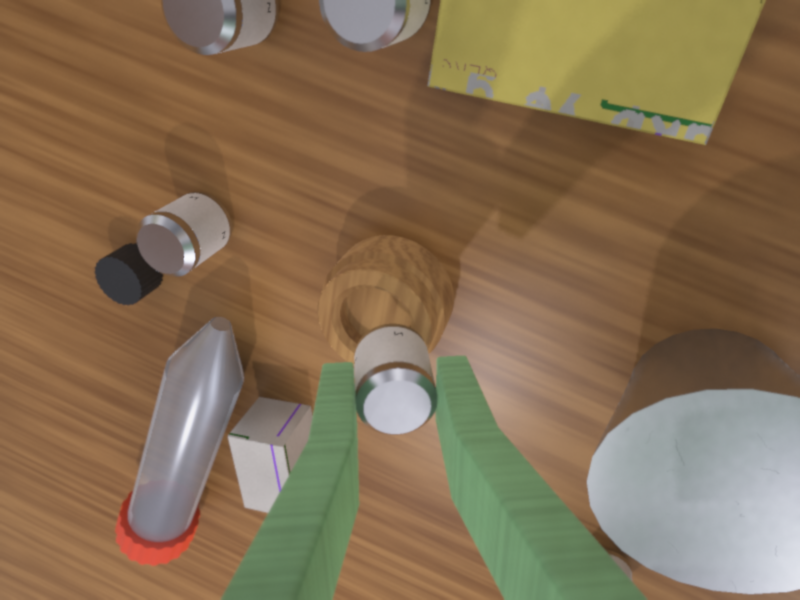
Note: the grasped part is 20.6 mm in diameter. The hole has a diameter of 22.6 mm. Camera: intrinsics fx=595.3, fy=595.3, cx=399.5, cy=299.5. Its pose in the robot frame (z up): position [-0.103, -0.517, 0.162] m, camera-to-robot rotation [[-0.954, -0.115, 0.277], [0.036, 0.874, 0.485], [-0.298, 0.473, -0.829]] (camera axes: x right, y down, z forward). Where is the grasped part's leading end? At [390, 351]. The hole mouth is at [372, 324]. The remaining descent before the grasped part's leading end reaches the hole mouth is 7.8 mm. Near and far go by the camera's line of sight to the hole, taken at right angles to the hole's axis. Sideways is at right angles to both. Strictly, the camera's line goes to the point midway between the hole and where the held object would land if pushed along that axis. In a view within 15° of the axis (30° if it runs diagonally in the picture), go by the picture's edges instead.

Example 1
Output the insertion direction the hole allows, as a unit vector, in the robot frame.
[0.00, 0.00, -1.00]
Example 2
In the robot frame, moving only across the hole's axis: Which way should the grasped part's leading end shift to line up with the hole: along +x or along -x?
+x
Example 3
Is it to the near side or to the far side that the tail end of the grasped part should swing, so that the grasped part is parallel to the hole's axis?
Far side
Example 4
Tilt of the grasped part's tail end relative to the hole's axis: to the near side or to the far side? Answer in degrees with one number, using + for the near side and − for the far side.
12
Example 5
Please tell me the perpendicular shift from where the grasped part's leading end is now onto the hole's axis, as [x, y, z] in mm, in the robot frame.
[8.0, -3.1, 0.0]
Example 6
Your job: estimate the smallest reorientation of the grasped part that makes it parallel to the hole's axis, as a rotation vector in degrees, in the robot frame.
[-1, 22, 0]
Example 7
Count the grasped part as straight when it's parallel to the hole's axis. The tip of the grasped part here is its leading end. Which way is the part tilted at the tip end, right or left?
Left
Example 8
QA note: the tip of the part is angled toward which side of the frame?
Left
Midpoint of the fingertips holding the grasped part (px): [395, 393]
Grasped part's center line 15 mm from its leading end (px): [394, 382]
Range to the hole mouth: 17.7 cm
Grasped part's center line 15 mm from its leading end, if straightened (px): [373, 382]
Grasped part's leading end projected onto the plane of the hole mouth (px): [398, 336]
